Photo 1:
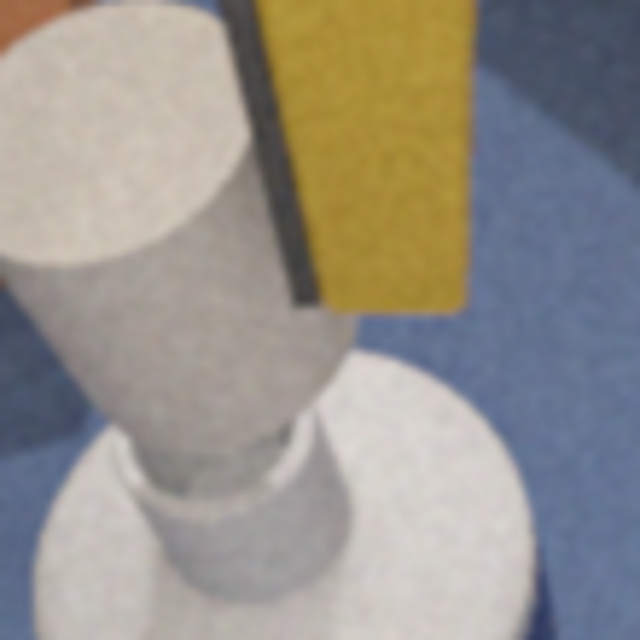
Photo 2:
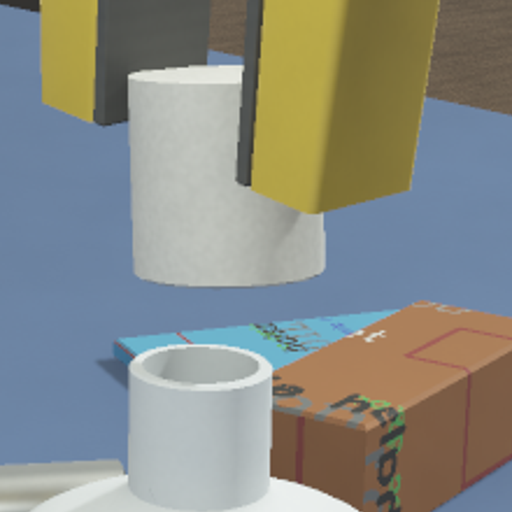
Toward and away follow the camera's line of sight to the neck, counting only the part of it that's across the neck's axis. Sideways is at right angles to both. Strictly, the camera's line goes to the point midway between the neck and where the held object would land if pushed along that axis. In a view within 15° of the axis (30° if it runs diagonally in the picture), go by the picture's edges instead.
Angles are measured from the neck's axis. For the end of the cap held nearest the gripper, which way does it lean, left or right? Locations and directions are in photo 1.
left

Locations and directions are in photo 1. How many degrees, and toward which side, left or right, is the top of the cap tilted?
4.3 degrees, left

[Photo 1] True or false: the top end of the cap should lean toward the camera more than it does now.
True

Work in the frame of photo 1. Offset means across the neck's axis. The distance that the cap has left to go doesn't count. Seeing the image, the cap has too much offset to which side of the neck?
The right

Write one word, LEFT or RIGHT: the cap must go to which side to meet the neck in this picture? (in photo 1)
LEFT

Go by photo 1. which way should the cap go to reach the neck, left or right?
left
